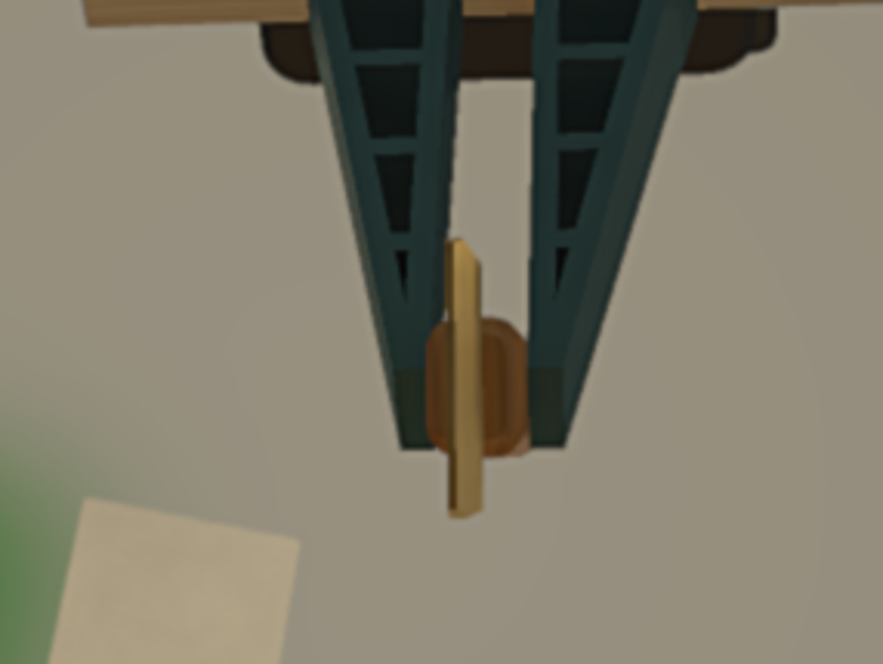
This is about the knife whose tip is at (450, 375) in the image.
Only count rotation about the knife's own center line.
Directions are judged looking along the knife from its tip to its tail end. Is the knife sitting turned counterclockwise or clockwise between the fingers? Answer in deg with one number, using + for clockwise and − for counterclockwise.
0
